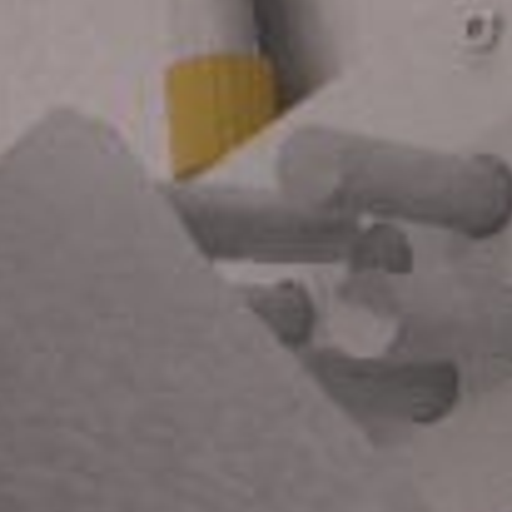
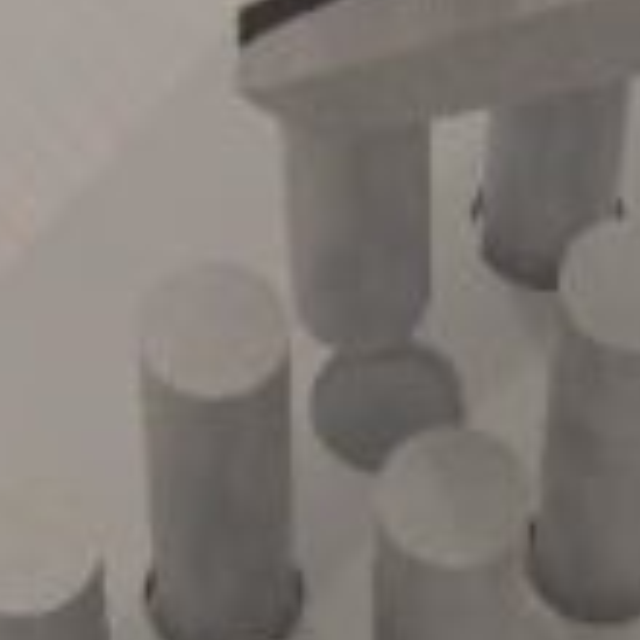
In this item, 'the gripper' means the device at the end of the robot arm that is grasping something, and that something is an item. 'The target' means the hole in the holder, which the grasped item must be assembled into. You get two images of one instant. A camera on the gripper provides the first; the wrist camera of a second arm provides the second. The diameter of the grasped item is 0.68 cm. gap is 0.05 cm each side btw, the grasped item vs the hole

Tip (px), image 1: (332, 228)
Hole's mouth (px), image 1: (380, 261)
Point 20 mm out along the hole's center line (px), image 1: (250, 247)
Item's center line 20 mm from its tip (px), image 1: (182, 220)
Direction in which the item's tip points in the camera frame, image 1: [0.79, 0.13, 0.60]
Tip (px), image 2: (360, 290)
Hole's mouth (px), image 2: (388, 405)
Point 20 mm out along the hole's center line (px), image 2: (395, 203)
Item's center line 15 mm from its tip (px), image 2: (355, 149)
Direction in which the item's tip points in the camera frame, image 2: [0.00, 0.34, 0.94]
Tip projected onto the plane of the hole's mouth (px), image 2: (359, 364)
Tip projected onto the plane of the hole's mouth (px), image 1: (378, 234)
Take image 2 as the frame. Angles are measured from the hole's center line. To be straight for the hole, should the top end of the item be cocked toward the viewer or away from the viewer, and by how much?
Away from the viewer, 4°
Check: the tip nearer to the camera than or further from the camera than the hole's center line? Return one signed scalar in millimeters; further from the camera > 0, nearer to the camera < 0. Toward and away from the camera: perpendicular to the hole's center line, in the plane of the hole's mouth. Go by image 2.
2.2
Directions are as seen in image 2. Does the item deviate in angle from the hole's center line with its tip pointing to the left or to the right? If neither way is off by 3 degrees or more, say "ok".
ok
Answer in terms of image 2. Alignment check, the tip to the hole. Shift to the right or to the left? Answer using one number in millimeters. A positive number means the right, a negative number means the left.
1.5
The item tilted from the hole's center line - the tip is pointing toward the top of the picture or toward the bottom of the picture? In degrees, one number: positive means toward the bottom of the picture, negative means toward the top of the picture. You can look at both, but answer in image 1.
-3
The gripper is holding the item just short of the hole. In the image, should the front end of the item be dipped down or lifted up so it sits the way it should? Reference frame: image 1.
down
